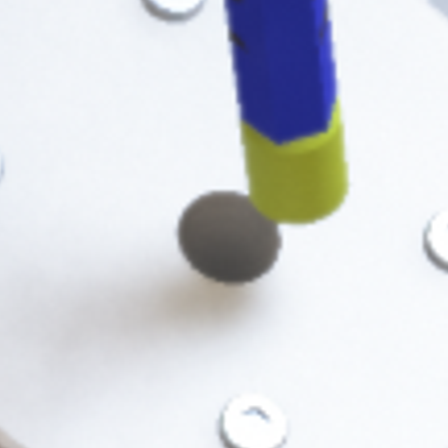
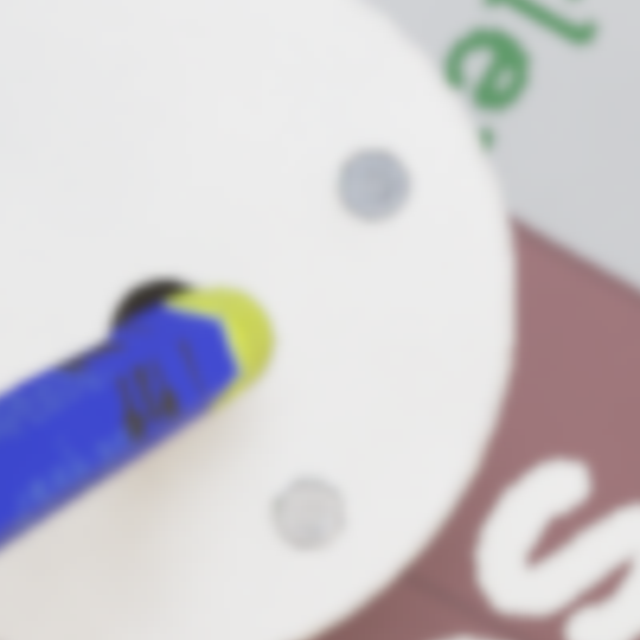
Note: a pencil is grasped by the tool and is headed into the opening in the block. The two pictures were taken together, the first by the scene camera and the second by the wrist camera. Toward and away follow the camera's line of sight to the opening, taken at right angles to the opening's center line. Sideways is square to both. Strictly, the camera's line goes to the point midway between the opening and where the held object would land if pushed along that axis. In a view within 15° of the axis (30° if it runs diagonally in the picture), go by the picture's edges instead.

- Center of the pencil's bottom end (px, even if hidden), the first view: [299, 192]
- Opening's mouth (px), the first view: [229, 236]
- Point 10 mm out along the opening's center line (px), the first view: [249, 180]
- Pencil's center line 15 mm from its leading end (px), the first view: [285, 75]
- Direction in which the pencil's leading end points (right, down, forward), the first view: [0.24, 0.65, 0.72]
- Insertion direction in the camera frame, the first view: [0.03, 0.52, 0.86]
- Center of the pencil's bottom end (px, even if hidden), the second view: [224, 338]
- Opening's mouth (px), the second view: [164, 332]
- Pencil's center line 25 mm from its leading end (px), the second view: [130, 393]
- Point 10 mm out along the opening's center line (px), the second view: [169, 353]
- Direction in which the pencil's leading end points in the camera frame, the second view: [0.35, -0.20, 0.92]
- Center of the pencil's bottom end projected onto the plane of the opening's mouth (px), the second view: [216, 315]
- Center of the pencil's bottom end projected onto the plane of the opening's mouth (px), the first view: [276, 252]
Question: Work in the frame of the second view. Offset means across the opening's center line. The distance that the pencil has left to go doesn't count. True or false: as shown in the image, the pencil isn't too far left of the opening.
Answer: True
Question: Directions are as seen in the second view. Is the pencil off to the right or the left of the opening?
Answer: It's off to the right.
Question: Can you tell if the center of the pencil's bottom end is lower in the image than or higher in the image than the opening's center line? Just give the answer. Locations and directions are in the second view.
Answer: Higher
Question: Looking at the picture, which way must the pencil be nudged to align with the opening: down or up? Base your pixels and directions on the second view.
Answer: Down
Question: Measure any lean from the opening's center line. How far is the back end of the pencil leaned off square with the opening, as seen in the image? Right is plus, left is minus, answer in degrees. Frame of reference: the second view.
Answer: -16°
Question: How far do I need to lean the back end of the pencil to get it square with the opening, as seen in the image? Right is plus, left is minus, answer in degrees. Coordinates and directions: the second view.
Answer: 16°
